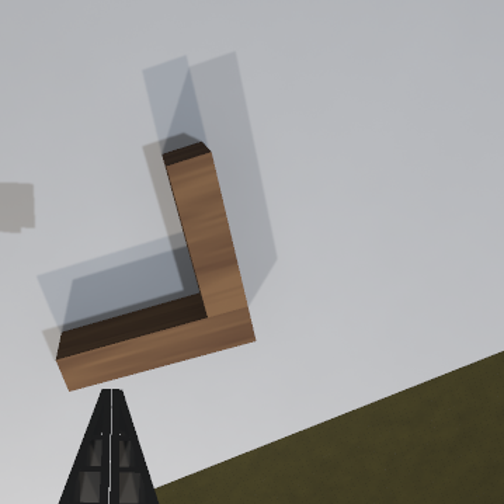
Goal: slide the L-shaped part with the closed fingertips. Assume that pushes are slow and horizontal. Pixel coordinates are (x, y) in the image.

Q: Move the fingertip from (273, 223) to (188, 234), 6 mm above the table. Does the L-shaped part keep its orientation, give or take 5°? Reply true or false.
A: false
